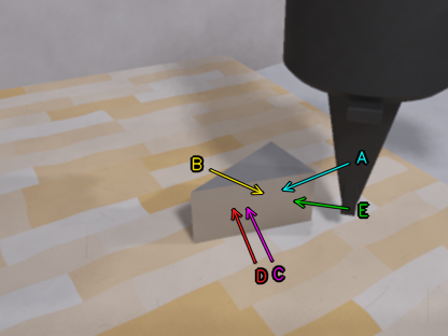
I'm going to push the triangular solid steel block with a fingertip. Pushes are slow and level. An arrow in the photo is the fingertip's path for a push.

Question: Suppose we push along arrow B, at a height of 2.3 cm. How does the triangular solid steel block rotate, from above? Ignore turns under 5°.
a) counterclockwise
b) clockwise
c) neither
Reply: a
